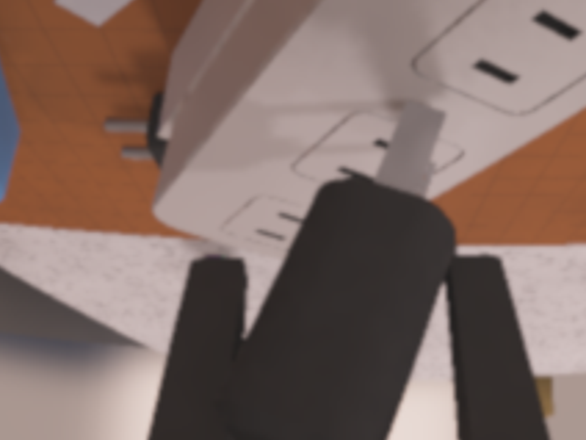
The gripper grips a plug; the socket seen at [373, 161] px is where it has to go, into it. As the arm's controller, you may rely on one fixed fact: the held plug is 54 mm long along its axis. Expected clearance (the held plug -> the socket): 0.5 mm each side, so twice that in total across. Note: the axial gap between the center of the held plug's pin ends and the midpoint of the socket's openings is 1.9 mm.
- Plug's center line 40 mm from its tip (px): (331, 363)
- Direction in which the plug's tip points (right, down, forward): [0.35, -0.69, 0.64]
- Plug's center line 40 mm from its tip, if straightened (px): (405, 391)
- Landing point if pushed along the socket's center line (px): (423, 124)
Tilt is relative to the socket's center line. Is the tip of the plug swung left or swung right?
It's swung right.
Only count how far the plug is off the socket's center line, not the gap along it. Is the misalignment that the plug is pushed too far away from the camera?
No
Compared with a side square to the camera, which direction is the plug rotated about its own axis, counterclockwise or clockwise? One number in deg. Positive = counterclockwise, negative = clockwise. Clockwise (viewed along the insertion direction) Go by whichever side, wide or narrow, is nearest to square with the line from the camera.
7.3
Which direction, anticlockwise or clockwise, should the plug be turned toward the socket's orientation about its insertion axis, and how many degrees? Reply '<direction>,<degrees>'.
clockwise,29.8
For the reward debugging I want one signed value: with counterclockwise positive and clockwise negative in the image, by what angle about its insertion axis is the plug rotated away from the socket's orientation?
29.8°
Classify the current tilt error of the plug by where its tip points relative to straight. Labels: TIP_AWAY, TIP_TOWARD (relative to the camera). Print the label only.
TIP_AWAY
